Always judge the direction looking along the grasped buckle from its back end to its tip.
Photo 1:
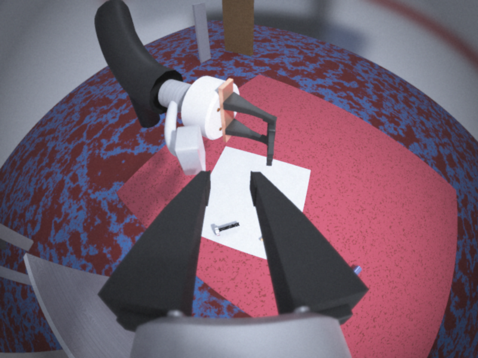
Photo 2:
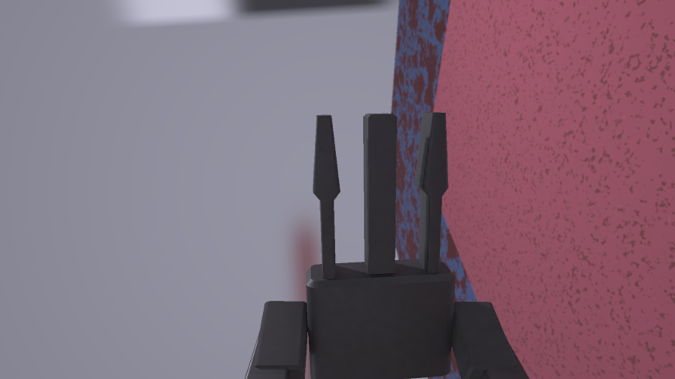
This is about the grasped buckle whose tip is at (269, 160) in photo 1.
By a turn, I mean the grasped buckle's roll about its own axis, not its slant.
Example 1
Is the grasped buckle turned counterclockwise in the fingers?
no
